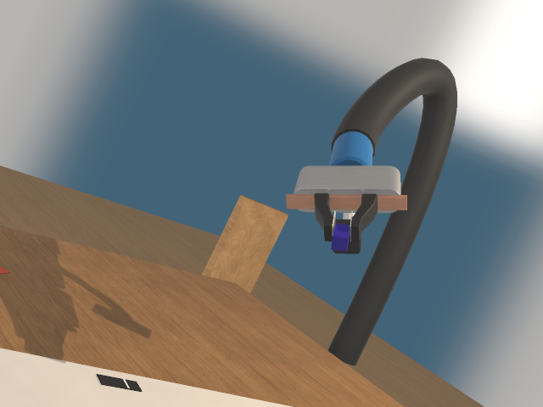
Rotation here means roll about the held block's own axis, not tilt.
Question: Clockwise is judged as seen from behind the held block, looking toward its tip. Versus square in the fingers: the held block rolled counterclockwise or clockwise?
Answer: counterclockwise
